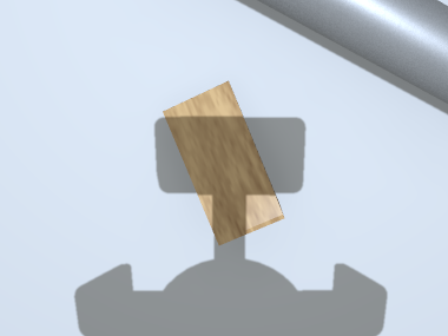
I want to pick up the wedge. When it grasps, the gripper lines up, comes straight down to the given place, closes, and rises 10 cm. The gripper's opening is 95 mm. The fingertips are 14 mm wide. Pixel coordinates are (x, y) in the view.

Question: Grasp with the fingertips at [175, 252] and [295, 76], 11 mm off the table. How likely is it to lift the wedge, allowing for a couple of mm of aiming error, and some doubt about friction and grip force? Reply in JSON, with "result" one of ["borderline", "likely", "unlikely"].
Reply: {"result": "borderline"}
